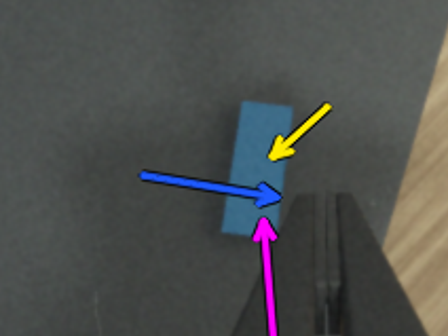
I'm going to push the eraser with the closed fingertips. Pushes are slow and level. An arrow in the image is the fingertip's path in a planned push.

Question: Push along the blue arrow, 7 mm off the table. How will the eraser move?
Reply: It slides, and turns counterclockwise by about 50° (seen from above).
